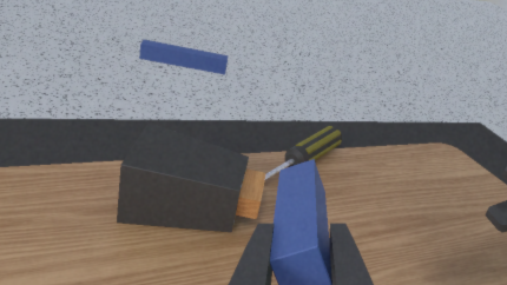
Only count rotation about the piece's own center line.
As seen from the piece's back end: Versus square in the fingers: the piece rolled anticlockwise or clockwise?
Anticlockwise
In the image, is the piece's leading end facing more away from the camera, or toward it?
Away
